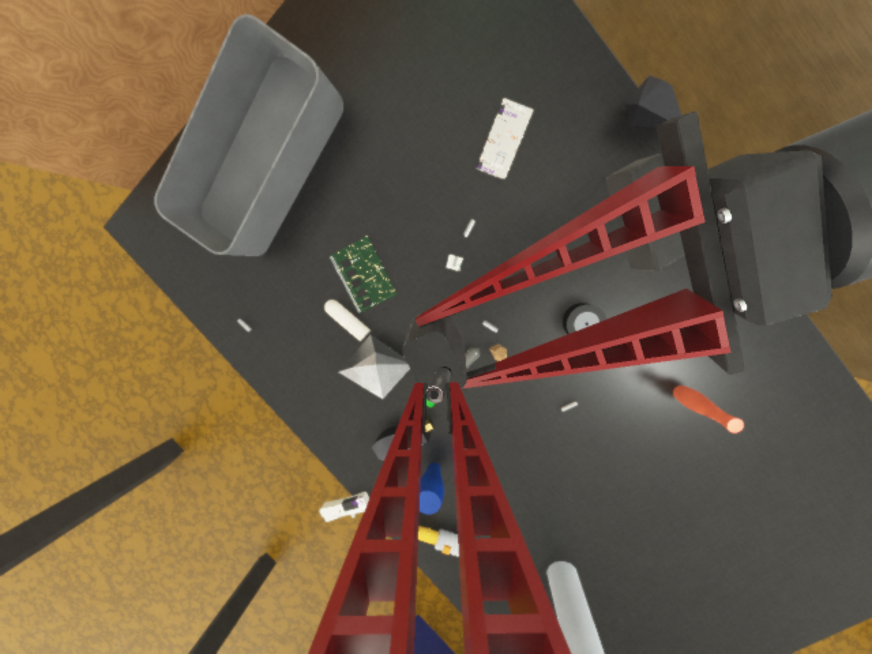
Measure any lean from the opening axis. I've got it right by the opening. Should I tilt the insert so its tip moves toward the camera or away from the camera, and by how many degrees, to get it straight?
Tip toward the camera, 7°

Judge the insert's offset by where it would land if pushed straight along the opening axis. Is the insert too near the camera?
Yes

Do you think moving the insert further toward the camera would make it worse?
Yes

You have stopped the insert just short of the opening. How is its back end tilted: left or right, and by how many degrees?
Left, 8°

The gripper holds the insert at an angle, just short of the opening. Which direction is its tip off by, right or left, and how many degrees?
Right, 8 degrees
